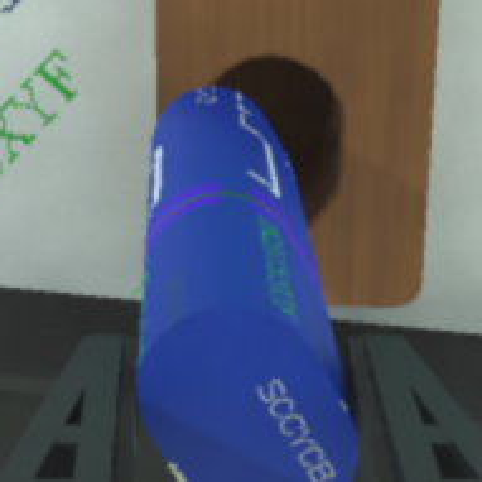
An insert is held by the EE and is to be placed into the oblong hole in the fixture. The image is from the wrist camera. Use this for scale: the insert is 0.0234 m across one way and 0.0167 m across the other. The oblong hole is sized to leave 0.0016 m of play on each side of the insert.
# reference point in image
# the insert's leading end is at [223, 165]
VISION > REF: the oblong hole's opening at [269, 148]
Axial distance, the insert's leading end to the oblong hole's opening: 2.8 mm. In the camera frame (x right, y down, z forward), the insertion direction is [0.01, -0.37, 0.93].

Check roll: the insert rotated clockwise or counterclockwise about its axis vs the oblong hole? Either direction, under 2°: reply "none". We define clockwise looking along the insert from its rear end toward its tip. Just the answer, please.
counterclockwise
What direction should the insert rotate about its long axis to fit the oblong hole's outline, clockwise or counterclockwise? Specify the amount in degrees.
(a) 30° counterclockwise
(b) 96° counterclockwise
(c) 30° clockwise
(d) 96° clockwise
c
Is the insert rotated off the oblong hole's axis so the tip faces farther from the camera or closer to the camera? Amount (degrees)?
farther, 4°
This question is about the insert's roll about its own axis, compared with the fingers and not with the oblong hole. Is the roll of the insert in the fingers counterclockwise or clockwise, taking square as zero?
counterclockwise
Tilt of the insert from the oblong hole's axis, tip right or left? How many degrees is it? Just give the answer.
left, 1°
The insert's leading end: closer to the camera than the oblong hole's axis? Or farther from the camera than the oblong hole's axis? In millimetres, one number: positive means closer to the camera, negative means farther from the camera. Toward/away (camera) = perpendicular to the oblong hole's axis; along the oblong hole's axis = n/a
-0.9
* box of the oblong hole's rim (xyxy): [198, 59, 340, 234]
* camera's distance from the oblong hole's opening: 22.8 cm
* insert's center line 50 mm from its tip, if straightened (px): [229, 321]
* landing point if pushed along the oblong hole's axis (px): [223, 158]
